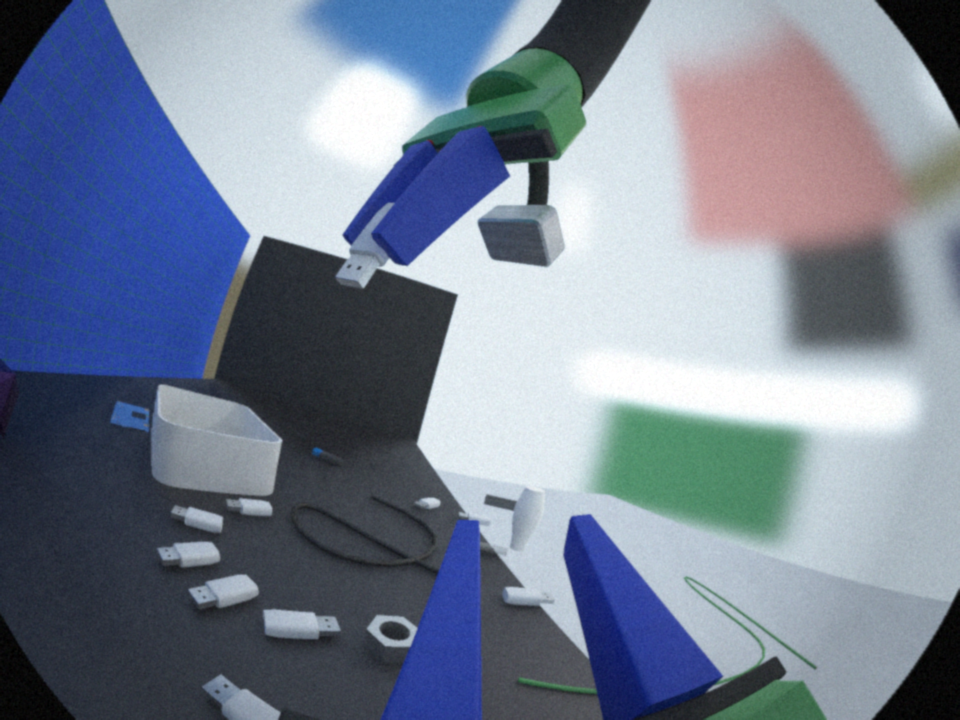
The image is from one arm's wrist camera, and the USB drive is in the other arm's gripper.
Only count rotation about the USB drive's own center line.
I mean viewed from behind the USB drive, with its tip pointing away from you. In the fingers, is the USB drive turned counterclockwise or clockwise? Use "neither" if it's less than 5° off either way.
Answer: Counterclockwise
